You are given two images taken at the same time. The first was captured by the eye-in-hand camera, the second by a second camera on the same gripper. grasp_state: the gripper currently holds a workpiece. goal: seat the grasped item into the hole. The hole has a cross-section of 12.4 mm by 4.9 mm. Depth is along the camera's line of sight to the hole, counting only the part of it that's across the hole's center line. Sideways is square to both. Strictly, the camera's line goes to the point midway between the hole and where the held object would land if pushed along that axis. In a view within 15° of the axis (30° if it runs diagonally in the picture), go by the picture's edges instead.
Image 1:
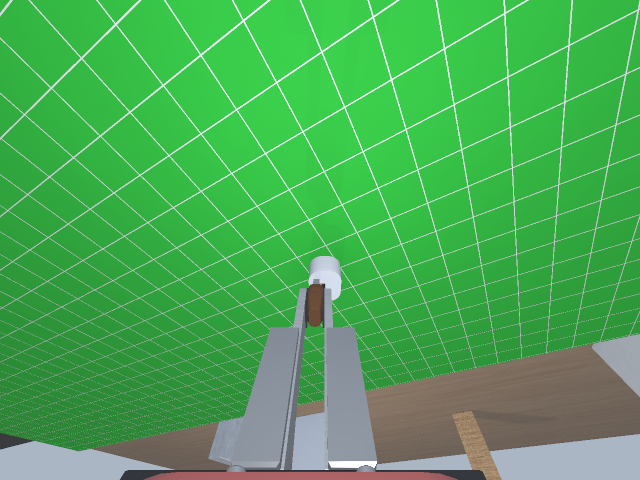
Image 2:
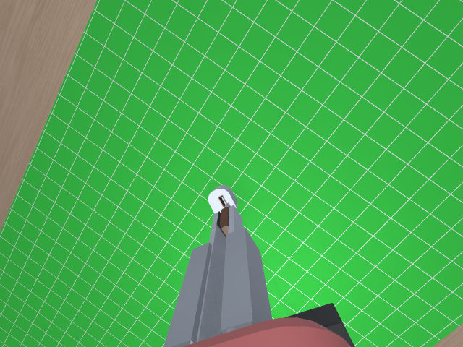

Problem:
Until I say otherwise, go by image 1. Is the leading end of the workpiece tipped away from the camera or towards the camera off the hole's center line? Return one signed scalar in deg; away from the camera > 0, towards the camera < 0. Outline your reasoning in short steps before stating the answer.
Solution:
If it were straight, the workpiece would be seen about 47° from end-on
It's seen about 33° from end-on
Its tail end leans 47 - 33 = 14° towards the camera, so its leading end points away from the camera
=> 14
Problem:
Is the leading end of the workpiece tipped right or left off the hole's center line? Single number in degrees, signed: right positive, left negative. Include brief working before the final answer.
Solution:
Leading end at [316, 285]
30 mm back along its center line: [315, 310]
If it were straight, that would be at [315, 318]
The difference has a component of 0.3 px left
At about 1.5 px/mm, that's 0.3 / 1.5 = 0.2 mm
Its tail end leans asin(0.2 / 30) = 0° that way
=> 0
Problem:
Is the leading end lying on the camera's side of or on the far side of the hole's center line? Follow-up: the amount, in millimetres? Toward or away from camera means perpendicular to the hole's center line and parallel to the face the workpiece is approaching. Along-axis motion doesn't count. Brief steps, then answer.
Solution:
Image 1: leading end at [316, 285], hole at [321, 289]
Image 2: leading end at [229, 207], hole at [223, 201]
Let g be the gap along the axis, d the offset away from image 1's camera, and s the offset to the right in image 1
s ≈ -4.3 mm
In image 1 it looks -2.9 mm out along the axis: 0.75 g + 0.67 d + 0.01 s = -2.9
In image 2 it looks 2.4 mm out along the axis: 0.36 g - 0.53 d + 0.77 s = 2.4
Solving: g = 3.6 mm, d = -8.3 mm
=> Camera's side, 8.3 mm
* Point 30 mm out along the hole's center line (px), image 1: [321, 321]
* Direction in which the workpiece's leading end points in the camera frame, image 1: [0.00, -0.36, 0.93]
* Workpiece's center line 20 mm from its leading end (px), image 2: [228, 219]
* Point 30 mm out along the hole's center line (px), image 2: [217, 211]
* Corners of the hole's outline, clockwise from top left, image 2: [218, 197], [222, 195], [227, 205], [223, 207]
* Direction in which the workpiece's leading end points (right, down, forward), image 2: [0.00, -0.36, 0.93]
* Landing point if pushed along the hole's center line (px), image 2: [229, 206]
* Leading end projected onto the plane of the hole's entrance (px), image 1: [316, 281]
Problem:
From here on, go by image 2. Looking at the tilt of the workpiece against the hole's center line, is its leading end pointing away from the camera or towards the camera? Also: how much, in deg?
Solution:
Towards, 9°
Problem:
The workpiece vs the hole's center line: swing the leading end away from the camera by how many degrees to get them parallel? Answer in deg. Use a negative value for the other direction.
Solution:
9
